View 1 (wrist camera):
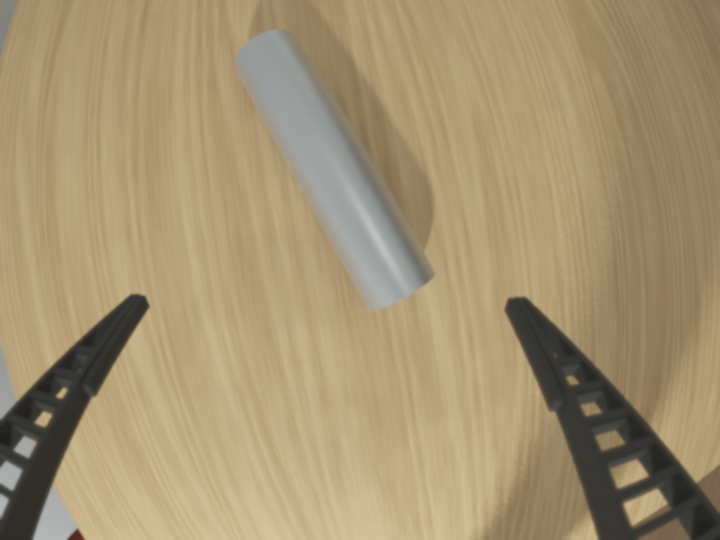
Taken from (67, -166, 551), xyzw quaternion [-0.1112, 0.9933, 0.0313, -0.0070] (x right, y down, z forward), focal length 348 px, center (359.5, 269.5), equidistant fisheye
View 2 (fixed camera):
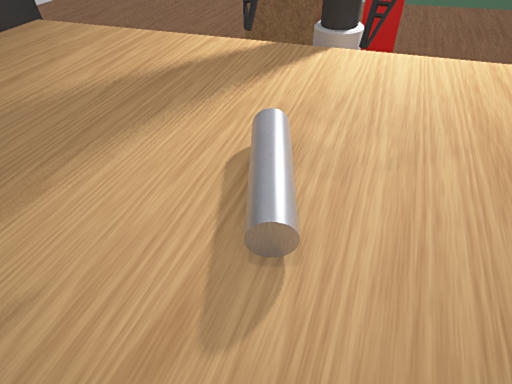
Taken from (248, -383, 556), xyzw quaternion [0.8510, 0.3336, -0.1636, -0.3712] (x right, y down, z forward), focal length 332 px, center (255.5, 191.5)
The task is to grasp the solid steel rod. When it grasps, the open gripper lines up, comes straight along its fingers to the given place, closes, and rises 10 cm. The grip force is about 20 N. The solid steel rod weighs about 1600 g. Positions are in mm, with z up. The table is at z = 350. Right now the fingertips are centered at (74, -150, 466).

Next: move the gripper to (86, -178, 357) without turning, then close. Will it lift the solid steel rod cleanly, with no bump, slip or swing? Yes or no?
No

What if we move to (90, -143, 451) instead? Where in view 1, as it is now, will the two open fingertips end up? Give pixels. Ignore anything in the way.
(132, 303) and (431, 308)

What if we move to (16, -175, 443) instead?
(365, 257) and (619, 260)
